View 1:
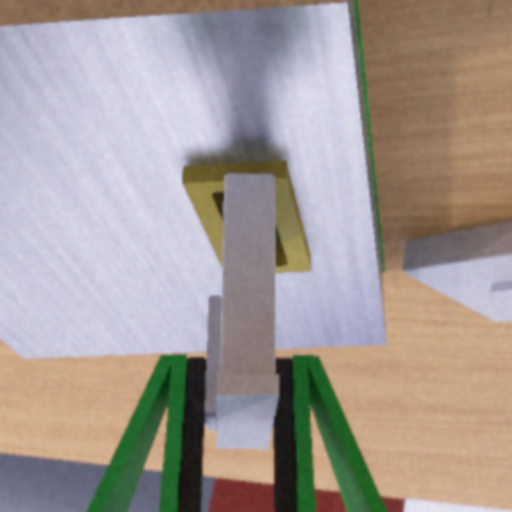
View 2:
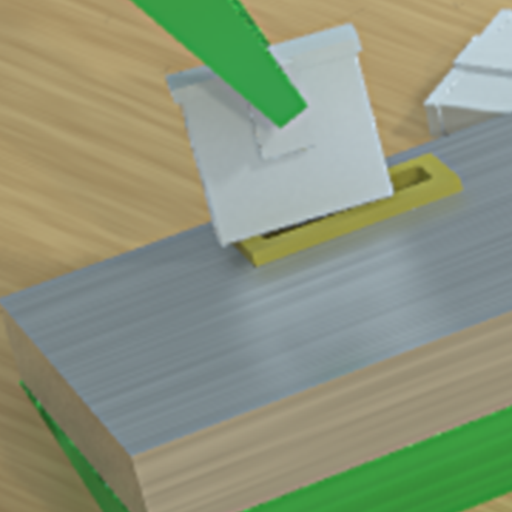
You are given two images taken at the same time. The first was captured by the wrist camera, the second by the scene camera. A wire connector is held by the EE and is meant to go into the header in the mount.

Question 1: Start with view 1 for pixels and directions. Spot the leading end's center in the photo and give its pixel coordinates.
[247, 215]

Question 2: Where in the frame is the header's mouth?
[252, 231]

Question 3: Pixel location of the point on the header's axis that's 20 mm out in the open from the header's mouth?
[251, 399]

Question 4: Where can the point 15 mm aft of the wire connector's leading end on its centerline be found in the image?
[245, 342]

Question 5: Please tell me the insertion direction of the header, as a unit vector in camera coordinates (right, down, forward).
[0.00, -0.86, 0.50]

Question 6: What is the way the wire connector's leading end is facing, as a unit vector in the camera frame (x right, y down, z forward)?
[0.00, -0.86, 0.50]

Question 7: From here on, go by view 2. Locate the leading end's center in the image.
[305, 214]

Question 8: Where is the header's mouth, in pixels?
[342, 202]

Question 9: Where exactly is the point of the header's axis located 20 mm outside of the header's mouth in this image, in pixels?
[307, 69]

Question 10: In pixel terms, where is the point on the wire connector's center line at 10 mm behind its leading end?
[287, 148]

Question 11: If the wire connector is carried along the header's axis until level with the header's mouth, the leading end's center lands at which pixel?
[305, 215]

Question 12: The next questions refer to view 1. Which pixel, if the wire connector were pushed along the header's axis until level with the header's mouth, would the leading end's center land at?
[247, 214]

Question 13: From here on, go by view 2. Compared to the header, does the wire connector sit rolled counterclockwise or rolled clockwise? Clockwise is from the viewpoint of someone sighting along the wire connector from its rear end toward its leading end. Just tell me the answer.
Clockwise

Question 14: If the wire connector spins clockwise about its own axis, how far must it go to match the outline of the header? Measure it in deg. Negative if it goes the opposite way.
-9.6

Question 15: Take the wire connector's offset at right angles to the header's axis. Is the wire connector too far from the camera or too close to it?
Too close to the camera, by 1.1 mm.

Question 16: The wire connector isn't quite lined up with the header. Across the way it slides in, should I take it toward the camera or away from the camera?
away

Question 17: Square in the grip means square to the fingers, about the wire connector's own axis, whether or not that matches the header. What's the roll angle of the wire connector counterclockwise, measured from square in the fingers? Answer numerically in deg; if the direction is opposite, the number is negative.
-0.9

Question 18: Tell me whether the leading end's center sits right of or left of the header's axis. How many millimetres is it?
Left, 5.3 mm

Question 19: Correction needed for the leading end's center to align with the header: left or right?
Right
